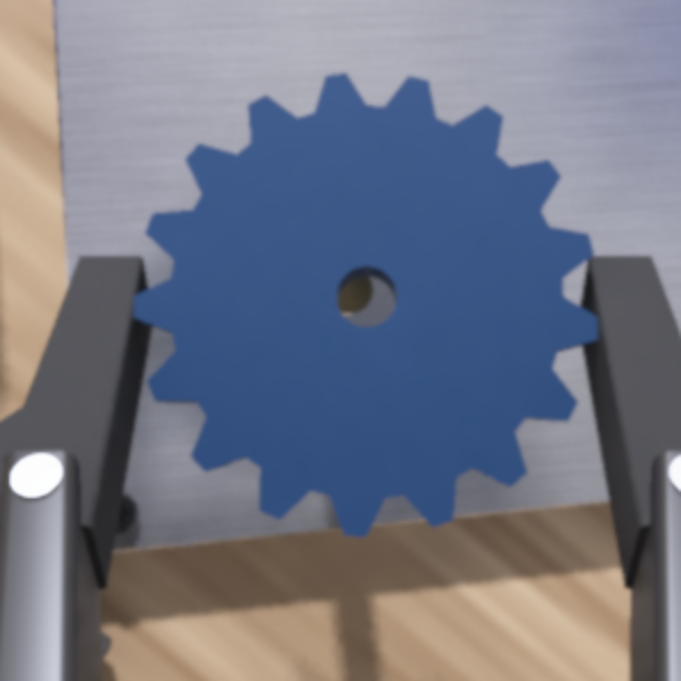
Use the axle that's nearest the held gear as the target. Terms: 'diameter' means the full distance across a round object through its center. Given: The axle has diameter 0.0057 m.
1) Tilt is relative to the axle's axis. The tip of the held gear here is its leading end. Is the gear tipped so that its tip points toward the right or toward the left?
Its tip points toward the right.
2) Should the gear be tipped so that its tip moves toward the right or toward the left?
Its tip should move toward the left.
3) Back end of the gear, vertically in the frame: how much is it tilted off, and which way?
3°, up
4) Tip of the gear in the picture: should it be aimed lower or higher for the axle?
higher
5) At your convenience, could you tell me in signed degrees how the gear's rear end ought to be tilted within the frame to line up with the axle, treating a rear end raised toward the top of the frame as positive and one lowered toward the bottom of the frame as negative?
-3°
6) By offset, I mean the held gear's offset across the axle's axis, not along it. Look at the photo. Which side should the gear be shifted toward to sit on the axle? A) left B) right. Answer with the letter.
A
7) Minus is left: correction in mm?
-1.1 mm
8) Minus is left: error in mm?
1.1 mm
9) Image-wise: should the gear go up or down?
Up
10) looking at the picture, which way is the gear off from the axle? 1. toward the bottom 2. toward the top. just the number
1
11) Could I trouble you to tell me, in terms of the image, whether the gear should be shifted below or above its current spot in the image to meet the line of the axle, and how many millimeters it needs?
Above, 2.0 mm
